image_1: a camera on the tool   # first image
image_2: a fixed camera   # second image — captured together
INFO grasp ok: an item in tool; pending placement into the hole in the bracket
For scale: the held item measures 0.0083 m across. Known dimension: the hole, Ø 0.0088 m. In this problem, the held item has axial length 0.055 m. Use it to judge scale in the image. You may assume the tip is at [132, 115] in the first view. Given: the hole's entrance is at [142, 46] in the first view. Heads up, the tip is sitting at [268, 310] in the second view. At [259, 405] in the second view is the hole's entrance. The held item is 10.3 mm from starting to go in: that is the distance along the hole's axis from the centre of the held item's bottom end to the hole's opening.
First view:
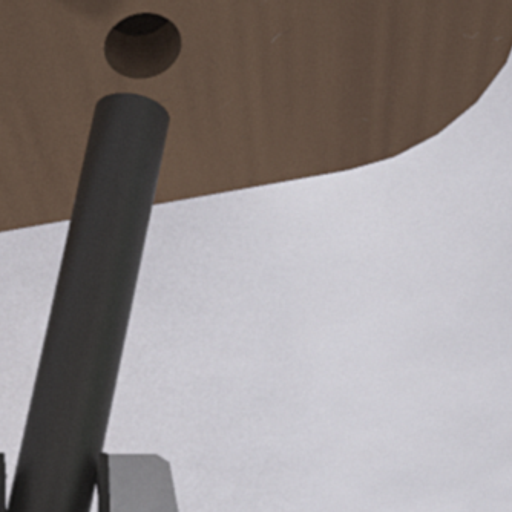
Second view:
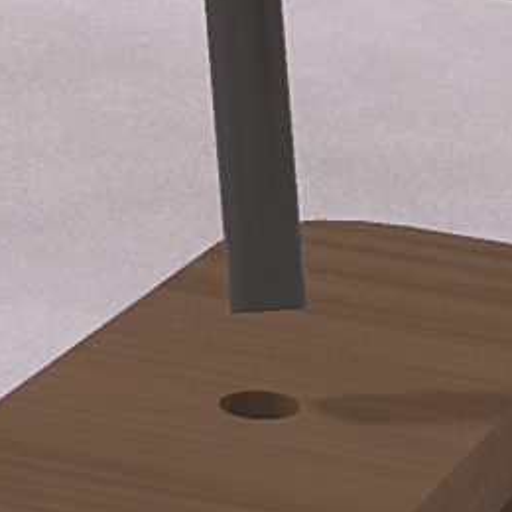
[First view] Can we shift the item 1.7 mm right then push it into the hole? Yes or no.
No. Swing the item's rear end 14° right and 16° closer to the camera, pivoting on its tip. Then make that move, and push it straight in.
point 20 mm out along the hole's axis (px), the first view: [152, 176]
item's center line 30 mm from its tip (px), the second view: [245, 32]
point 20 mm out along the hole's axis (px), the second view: [269, 229]
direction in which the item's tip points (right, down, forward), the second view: [0.08, 1.00, 0.01]
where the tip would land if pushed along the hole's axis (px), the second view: [263, 399]
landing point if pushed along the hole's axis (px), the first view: [128, 51]
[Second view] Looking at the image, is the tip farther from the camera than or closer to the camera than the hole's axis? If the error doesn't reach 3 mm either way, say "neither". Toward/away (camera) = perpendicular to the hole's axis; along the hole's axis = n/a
neither
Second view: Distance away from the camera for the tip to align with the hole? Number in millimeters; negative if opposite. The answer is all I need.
-1.7
